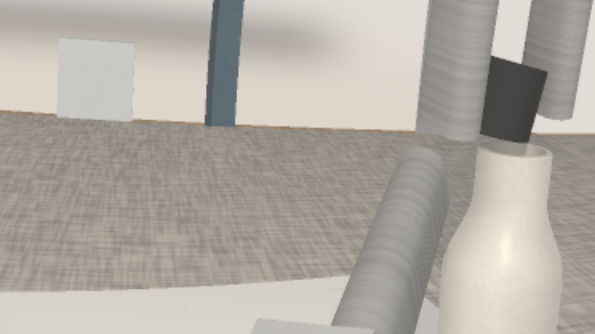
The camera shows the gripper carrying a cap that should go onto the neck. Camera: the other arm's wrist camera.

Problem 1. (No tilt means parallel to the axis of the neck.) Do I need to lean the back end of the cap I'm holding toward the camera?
Yes.
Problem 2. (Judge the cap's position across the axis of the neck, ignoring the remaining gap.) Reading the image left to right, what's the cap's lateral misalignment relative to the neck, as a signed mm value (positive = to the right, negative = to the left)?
-10.7 mm
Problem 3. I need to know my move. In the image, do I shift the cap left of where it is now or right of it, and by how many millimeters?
Right of it, 10.7 mm
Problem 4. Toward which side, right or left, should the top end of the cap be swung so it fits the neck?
left
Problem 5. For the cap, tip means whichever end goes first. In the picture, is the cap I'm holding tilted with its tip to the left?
Yes
